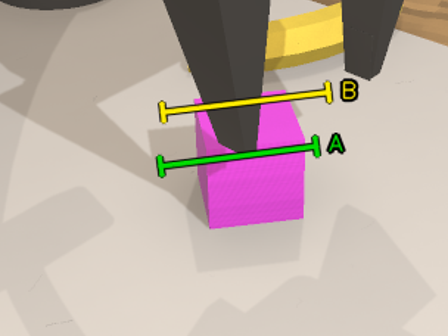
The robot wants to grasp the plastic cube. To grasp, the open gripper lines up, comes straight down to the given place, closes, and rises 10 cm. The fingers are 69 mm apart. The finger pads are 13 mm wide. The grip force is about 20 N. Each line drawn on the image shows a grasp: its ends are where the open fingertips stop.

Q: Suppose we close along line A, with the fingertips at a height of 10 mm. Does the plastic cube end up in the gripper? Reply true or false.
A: true
